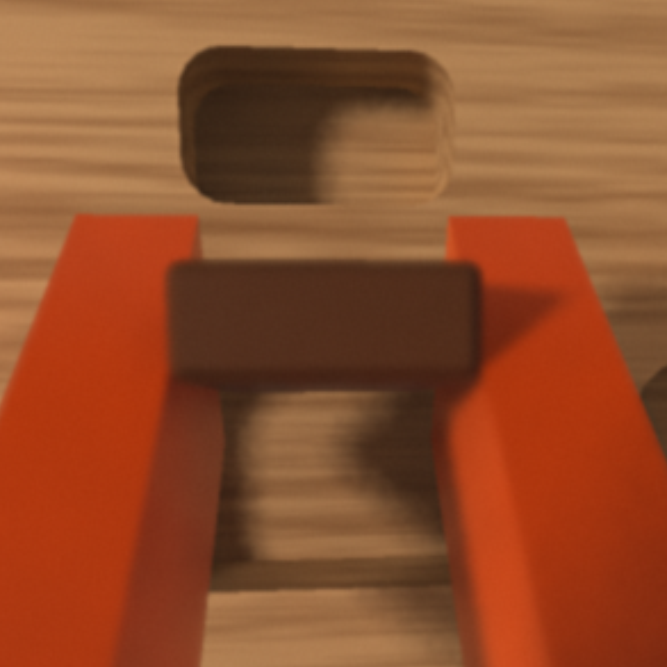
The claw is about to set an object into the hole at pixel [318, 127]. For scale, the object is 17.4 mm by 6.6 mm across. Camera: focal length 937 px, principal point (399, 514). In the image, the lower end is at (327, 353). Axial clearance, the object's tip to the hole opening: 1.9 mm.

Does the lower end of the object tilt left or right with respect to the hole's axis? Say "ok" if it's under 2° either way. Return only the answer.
ok
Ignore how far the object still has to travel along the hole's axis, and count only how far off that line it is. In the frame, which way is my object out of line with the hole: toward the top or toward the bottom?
bottom
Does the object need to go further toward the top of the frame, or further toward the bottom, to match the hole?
Further toward the top
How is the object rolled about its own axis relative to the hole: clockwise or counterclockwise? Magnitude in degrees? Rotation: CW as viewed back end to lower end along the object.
0.0°
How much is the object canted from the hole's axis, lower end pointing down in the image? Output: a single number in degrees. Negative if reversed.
4.5
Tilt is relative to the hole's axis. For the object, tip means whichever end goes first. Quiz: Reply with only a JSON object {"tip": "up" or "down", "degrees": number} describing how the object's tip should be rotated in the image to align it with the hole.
{"tip": "up", "degrees": 4.5}
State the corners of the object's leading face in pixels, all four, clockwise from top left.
(233, 323), (418, 323), (418, 382), (235, 384)
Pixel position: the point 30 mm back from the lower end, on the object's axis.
(326, 321)
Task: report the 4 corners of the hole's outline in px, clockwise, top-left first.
(175, 44), (455, 51), (454, 206), (182, 203)
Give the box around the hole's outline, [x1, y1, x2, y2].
[175, 44, 455, 206]
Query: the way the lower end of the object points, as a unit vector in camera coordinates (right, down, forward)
[-0.07, -0.11, 0.99]
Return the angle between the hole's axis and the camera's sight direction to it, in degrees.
11.5°
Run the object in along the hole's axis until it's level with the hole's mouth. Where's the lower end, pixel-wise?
(326, 353)
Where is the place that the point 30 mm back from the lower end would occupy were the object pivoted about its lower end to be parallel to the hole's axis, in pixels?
(341, 365)
